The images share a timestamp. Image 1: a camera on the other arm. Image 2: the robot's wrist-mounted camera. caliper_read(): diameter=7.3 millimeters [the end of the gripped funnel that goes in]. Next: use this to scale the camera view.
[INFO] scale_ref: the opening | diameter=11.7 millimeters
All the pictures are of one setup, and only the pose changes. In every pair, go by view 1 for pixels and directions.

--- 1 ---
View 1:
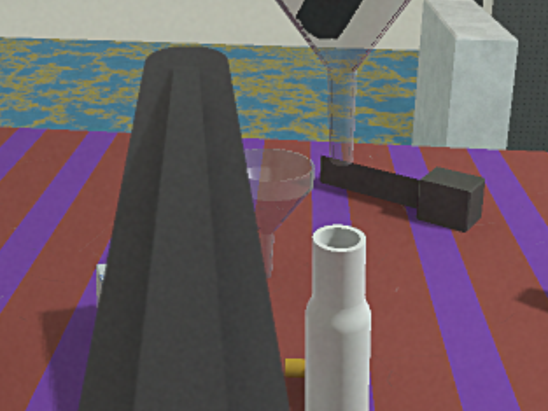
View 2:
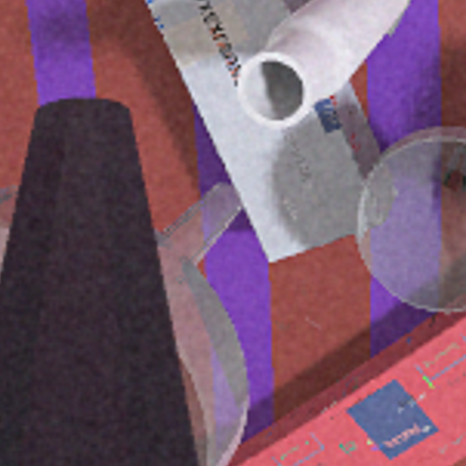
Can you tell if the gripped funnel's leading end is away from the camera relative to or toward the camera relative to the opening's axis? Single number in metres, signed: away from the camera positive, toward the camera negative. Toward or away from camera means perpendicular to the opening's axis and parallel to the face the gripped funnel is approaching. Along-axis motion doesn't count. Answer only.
-0.0104

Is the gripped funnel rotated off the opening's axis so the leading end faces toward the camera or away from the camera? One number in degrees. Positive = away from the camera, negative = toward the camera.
-1

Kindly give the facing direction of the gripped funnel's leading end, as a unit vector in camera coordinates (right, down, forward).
[0.05, 0.95, 0.32]

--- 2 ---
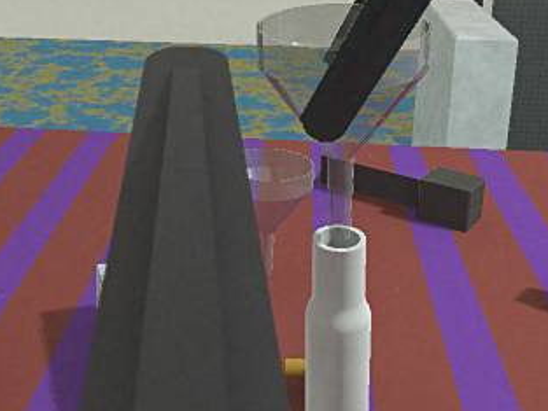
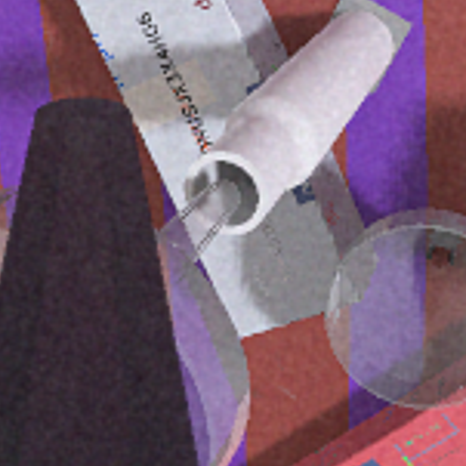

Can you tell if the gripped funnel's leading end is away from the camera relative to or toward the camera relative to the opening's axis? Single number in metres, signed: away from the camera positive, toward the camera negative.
0.0000

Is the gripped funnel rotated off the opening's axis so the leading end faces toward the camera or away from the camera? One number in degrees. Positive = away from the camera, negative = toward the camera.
0

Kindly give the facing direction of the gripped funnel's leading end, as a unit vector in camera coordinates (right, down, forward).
[0.05, 0.94, 0.33]

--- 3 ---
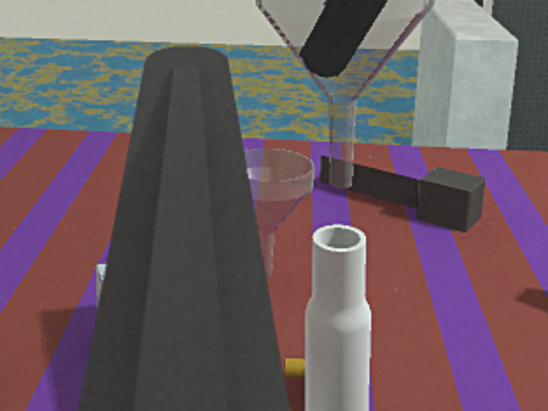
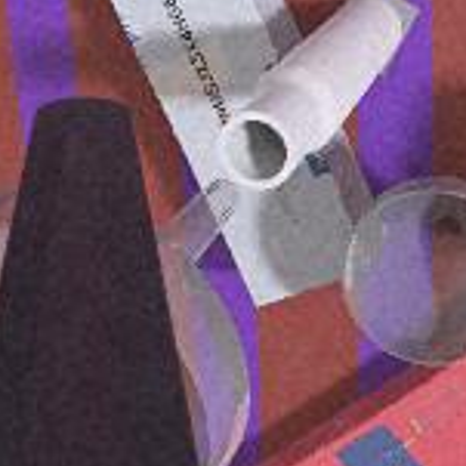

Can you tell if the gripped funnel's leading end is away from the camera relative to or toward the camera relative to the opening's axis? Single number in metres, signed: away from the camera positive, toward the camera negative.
-0.0016

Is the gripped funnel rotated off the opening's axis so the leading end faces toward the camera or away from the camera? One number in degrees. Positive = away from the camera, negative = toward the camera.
0

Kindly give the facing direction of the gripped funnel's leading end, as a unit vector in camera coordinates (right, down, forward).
[0.05, 0.94, 0.34]

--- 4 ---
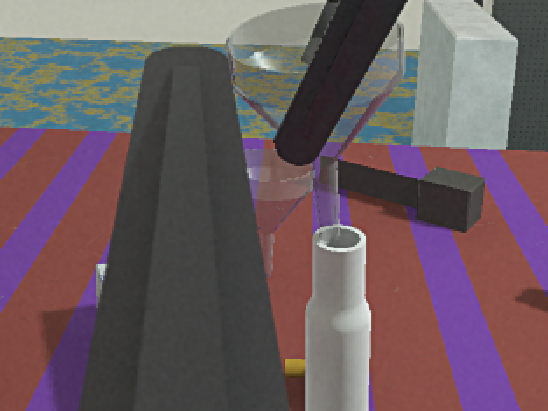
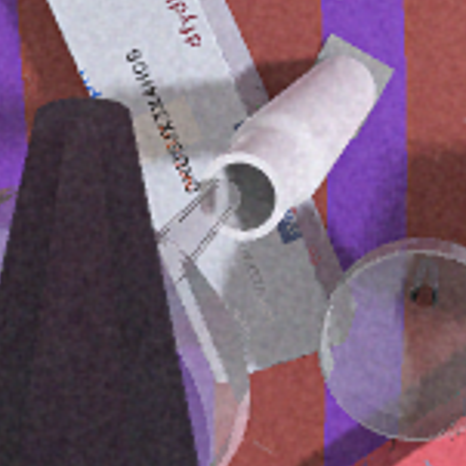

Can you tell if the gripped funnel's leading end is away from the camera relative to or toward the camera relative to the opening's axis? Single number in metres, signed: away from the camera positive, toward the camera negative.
0.0002

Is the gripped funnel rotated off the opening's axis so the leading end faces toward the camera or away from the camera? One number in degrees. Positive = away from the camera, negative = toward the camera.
7

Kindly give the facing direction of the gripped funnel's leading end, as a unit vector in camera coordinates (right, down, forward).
[0.14, 0.90, 0.42]
